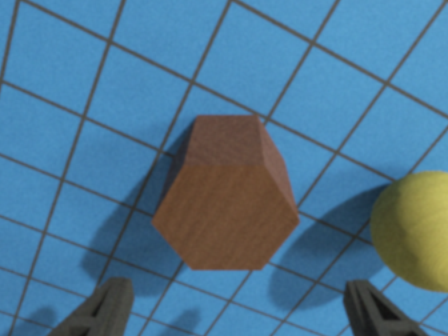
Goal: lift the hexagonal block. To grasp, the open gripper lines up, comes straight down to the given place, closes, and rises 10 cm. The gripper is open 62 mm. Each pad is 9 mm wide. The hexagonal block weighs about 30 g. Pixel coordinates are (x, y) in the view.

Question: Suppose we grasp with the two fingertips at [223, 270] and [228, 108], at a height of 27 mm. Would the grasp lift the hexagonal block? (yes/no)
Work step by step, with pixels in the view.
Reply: Way in: clear.
The fingers overlap it by 11 mm from their tips.
Width at the pads: 38 mm
Once gripped, the pads press on it head-on.
Weight: about 30 g
Center of mass: [226, 187], 1 mm horizontally from the middle of where it's gripped
The pads can hold that.
Answer: yes
